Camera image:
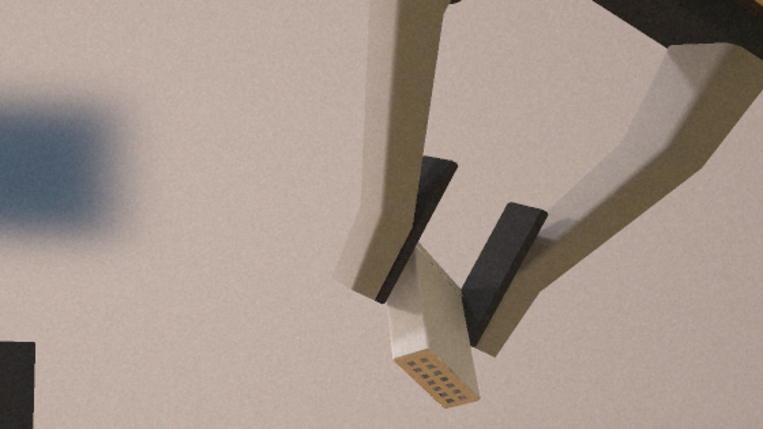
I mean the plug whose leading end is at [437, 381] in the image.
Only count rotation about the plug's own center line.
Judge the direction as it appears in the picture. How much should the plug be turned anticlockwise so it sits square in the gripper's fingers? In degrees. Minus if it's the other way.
20

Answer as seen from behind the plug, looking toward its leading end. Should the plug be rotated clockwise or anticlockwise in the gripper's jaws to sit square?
Clockwise

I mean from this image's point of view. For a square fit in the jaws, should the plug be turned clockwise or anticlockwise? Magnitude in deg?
Anticlockwise, 20°
